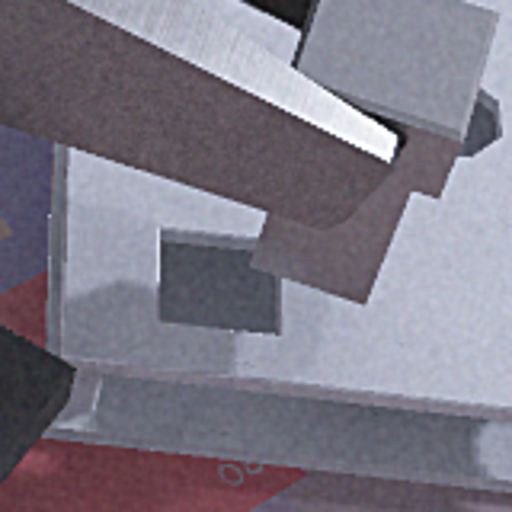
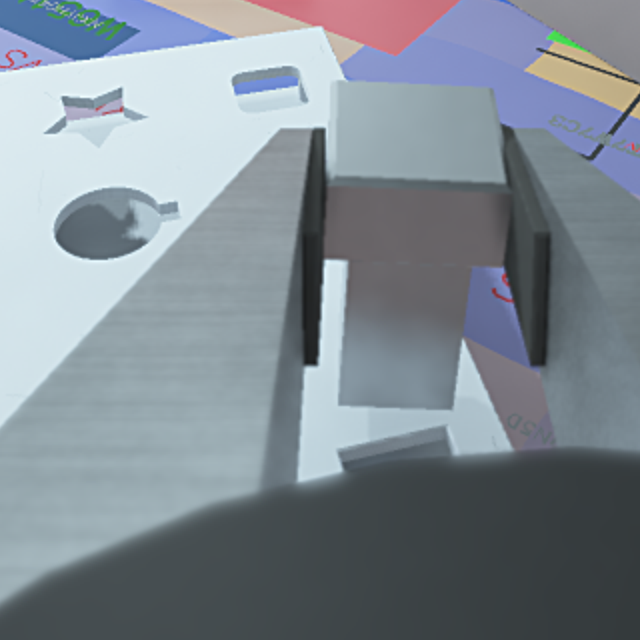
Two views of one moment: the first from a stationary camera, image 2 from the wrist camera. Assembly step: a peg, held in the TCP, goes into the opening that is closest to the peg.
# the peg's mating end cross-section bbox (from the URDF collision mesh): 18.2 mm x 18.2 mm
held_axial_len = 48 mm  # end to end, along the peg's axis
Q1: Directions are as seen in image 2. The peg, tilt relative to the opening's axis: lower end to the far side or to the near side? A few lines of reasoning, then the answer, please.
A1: If it were straight, the peg would be seen about 42° from end-on
It's seen about 44° from end-on
Its top leans 44 - 42 = 2° to the far side, so its lower end points to the near side
So: near side
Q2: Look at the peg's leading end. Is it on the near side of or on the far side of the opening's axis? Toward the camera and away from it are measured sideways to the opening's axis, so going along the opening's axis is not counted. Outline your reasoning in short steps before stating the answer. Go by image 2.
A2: Image 2: lower end at (393, 368), opening at (409, 485)
Image 1: lower end at (319, 245), opening at (219, 280)
Let g be the gap along the axis, d the offset away from image 2's camera, and s the offset to the right in image 2
s ≈ -3.2 mm
In image 2 it looks 17.4 mm out along the axis: 0.6 g + 0.8 d + 0.01 s = 17.4
In image 1 it looks 13.0 mm across the axis (right is positive): 1.0 d - 0.1 s = 13.0
Solving: g = 12.1 mm, d = 12.7 mm
So: far side
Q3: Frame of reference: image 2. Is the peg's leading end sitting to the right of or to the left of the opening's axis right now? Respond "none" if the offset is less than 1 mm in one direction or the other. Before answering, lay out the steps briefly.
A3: Lower end at (393, 368), opening at (409, 485)
Gap along the axis ≈ 12.0 mm
Pushed straight in, it lands at (392, 418)
Its miss has a component of 19.6 px left
Scale that way ≈ 6.09 px/mm
Offset = 19.6 / 6.09 = 3.2 mm
So: left
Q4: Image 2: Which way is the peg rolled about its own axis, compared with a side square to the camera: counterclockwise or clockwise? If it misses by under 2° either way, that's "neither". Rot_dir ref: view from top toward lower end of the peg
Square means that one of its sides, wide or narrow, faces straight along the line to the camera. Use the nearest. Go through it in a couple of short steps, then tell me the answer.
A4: Across its lower end, its midline runs from (344, 366) to (441, 370)
Square to the camera, that would run from (344, 362) to (441, 374)
So it's rolled about 6° counterclockwise
So: counterclockwise
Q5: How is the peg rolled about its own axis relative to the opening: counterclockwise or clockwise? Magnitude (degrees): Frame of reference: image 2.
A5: 15° clockwise
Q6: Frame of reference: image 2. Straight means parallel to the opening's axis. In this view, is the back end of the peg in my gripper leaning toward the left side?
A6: No
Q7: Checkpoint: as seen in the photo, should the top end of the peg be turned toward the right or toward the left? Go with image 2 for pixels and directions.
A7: left
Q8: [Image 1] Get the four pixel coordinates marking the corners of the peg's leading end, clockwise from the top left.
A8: (282, 190), (382, 223), (358, 302), (256, 267)
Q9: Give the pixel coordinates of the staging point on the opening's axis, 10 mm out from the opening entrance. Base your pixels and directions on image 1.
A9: (231, 239)
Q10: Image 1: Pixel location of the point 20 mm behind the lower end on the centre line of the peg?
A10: (349, 166)
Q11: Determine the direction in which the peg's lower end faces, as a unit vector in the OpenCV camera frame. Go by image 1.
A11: [-0.06, 0.62, 0.78]
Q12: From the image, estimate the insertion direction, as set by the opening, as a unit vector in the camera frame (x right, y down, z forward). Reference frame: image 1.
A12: [-0.05, 0.66, 0.75]
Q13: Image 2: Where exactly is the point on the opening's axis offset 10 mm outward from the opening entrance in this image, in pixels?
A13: (411, 443)
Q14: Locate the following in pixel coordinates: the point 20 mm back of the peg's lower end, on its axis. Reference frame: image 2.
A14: (402, 276)
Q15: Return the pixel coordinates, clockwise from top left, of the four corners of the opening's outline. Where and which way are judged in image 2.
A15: (338, 450), (446, 426), (485, 523), (369, 552)
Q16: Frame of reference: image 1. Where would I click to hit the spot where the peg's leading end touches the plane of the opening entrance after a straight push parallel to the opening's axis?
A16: (303, 294)
